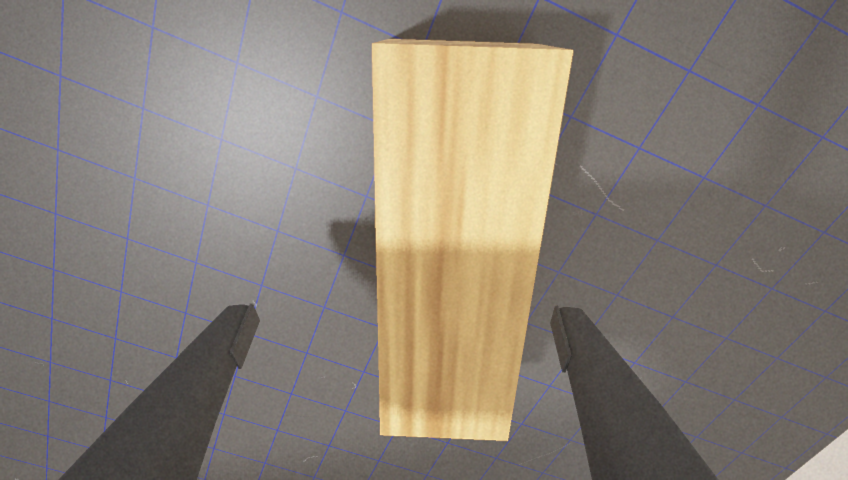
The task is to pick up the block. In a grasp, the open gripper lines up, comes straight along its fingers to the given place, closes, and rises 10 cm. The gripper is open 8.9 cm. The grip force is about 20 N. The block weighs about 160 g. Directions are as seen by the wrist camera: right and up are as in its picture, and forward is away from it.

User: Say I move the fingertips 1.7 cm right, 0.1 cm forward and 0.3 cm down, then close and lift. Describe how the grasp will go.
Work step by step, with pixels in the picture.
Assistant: Open fingertips: (314, 321) and (609, 324)
Their height above the table: 4.8 cm
Way in: clear.
Between the pads: nothing. They close 0.6 cm short of it.
Answer: The fingers miss it, and close on air.

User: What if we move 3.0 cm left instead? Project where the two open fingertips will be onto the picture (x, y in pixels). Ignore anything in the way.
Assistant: (158, 313) and (451, 315)

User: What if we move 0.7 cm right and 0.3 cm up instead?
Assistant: (278, 301) and (574, 303)

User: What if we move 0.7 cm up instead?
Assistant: (257, 288) and (552, 289)

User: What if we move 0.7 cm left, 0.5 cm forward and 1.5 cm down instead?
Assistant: (240, 356) and (524, 360)

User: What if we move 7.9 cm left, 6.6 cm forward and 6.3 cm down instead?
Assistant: (137, 426) and (332, 430)

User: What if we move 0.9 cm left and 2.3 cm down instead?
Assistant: (227, 386) and (521, 390)

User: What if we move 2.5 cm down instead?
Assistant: (257, 392) and (552, 396)

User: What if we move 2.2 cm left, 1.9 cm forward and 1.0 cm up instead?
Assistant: (215, 273) and (472, 274)
